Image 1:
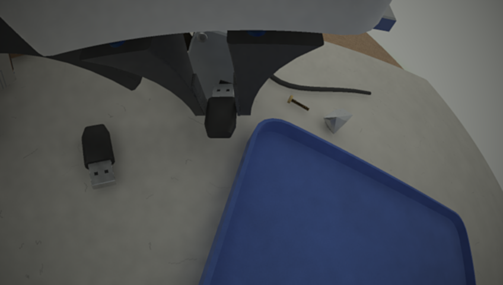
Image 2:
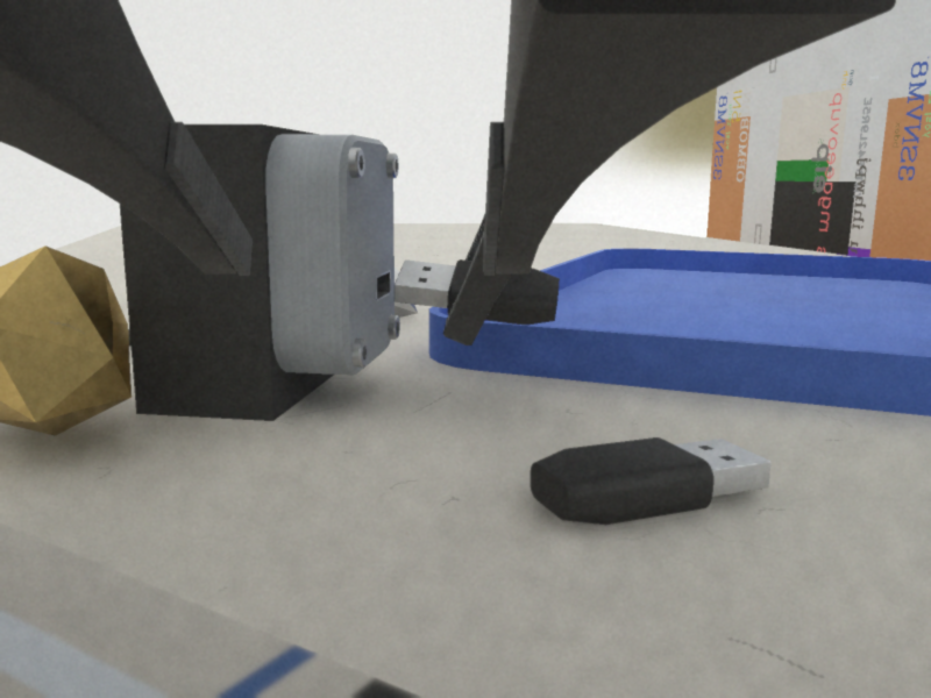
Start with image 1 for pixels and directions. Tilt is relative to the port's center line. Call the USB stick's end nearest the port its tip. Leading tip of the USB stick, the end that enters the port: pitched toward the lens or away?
Toward the lens
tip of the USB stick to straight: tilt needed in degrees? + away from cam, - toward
+6°
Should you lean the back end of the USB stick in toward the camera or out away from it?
toward
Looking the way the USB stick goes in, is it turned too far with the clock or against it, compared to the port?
Against it
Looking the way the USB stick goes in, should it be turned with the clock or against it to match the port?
With it
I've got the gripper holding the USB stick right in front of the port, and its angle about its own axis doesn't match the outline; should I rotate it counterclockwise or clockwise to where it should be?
Rotate it 21° clockwise.
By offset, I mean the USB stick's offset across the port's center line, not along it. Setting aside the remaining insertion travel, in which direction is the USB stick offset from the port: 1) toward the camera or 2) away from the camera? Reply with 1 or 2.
1
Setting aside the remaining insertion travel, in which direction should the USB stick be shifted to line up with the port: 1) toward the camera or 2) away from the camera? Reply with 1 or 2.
2
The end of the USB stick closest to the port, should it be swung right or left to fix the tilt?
It should be swung right.
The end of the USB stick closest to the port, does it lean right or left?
It leans left.
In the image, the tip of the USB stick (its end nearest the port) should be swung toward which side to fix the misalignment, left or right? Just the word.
right
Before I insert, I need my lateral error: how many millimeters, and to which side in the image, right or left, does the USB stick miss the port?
2.6 mm, left
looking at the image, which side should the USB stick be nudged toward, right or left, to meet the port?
right
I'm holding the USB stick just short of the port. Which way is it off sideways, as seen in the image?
Left.
